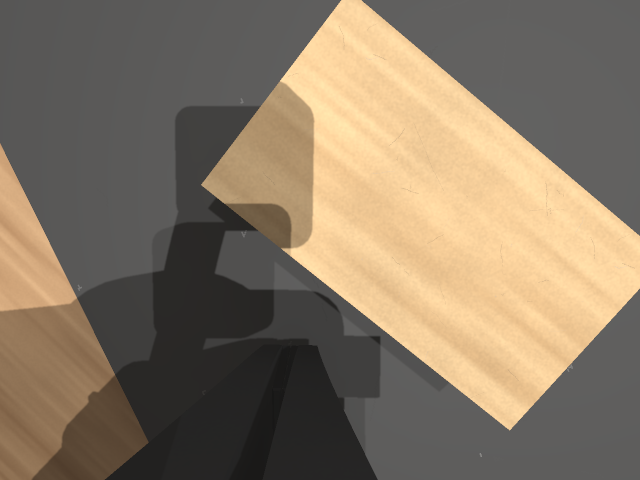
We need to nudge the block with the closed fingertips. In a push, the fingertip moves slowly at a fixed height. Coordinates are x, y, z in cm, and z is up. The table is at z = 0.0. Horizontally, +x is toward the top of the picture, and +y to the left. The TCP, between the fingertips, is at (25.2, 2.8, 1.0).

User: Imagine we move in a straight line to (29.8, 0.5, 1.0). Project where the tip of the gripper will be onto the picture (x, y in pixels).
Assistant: (371, 215)

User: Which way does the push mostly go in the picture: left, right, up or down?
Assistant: up

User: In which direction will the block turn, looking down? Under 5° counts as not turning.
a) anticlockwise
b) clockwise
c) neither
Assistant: b
